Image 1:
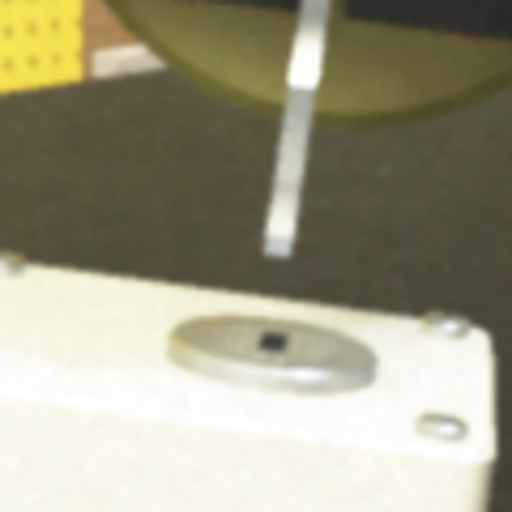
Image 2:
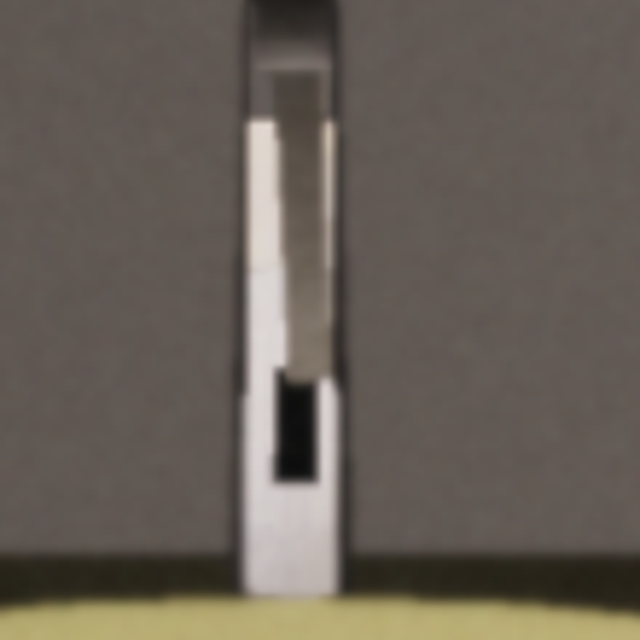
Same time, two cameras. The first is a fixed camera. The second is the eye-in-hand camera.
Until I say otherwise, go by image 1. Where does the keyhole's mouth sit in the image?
(273, 342)
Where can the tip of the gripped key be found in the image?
(277, 251)
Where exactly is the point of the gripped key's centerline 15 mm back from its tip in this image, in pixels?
(298, 115)
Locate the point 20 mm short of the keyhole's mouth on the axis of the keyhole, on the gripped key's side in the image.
(297, 156)
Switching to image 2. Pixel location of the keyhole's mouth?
(296, 425)
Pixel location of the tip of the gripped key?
(310, 356)
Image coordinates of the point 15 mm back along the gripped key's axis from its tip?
(304, 198)
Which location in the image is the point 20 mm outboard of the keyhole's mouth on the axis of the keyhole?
(296, 277)
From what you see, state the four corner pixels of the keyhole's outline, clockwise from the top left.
(274, 366), (320, 367), (318, 486), (271, 485)
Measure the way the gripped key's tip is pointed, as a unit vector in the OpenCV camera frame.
[0.03, 0.70, 0.71]
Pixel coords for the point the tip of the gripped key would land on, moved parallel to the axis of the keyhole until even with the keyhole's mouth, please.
(309, 425)
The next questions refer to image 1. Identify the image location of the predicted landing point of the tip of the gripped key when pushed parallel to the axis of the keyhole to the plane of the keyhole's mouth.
(266, 341)
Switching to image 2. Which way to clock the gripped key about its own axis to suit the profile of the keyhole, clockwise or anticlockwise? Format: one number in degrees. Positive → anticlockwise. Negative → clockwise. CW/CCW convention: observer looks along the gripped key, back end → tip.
-1
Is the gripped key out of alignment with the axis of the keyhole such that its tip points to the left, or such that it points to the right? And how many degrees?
Right, 2°
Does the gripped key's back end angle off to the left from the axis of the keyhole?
Yes
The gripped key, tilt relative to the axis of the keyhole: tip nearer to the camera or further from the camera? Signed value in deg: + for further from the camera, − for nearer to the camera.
-9
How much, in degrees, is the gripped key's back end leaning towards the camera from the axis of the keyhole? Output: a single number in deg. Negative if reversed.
-9
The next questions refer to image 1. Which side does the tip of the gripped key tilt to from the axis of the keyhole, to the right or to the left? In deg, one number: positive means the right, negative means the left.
-1
